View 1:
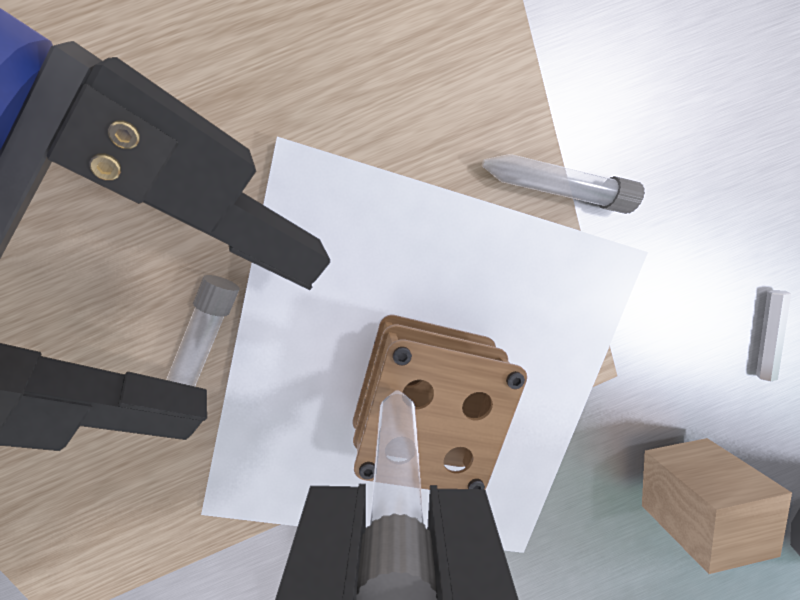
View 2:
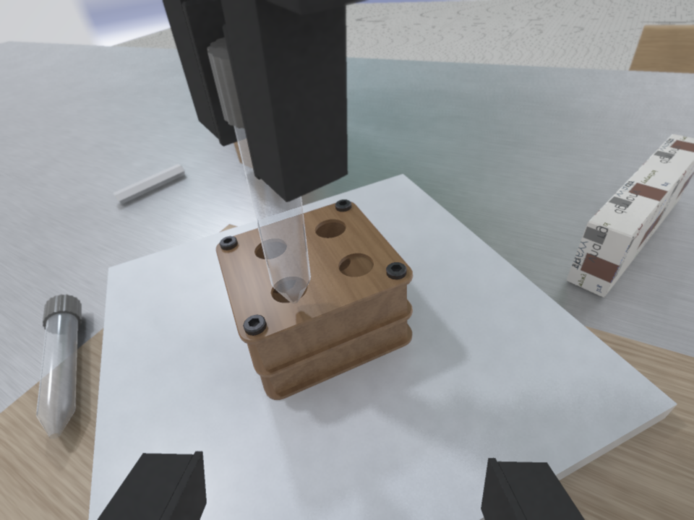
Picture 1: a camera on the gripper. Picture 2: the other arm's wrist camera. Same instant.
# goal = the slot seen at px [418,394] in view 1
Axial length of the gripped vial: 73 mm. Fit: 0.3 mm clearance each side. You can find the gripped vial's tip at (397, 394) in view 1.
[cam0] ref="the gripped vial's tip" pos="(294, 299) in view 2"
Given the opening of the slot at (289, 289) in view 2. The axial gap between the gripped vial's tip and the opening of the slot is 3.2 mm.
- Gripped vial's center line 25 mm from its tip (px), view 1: (397, 436)
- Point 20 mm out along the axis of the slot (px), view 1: (429, 424)
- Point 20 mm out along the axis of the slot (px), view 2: (275, 242)
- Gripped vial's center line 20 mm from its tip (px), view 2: (286, 254)
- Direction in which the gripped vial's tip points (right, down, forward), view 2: [0.01, 0.69, 0.73]
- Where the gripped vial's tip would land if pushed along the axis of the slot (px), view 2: (296, 306)
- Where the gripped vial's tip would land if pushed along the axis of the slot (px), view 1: (396, 389)

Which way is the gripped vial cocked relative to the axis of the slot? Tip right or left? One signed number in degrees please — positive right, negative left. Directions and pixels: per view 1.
7

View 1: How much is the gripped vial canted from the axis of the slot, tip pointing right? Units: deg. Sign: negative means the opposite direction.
7

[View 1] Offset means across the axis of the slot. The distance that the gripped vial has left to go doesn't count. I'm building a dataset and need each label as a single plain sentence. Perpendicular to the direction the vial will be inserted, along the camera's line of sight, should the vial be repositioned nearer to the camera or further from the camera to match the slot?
It should be repositioned further from the camera.

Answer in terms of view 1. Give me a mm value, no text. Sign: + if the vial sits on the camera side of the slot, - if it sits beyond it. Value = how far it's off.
5

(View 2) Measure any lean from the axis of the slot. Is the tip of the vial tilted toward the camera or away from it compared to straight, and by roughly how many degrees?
Away from the camera, 7°

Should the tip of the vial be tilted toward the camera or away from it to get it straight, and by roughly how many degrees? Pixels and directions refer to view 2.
Toward the camera, 7°
